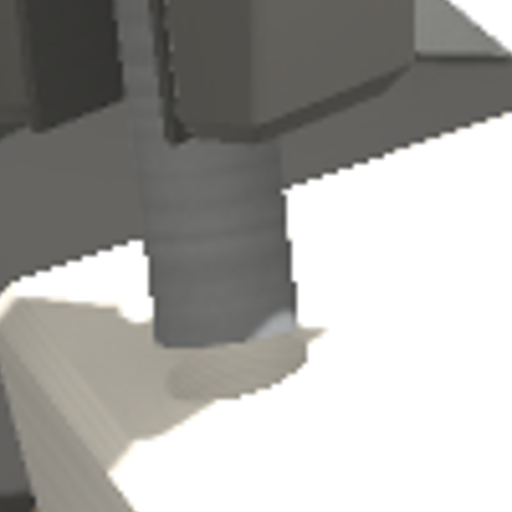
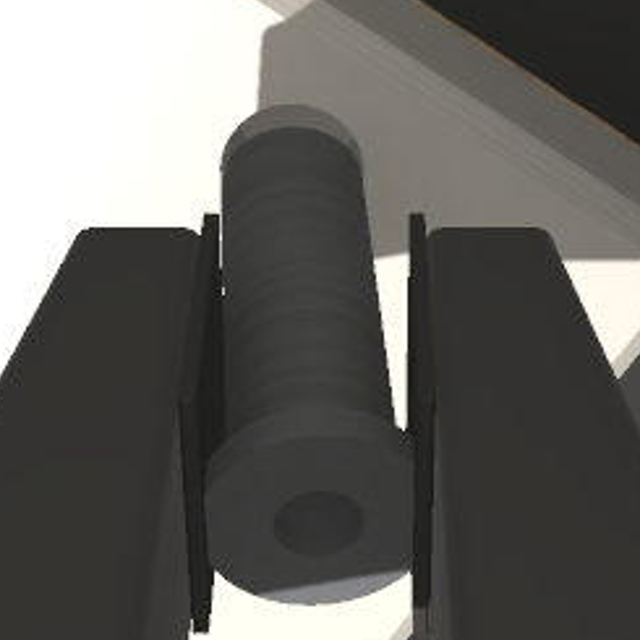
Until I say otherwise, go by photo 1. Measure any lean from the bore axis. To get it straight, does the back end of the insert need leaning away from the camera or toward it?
Toward the camera

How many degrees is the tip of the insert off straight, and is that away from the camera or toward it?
13.7°, toward the camera

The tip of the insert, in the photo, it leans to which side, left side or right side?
left

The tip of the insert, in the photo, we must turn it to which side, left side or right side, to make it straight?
right
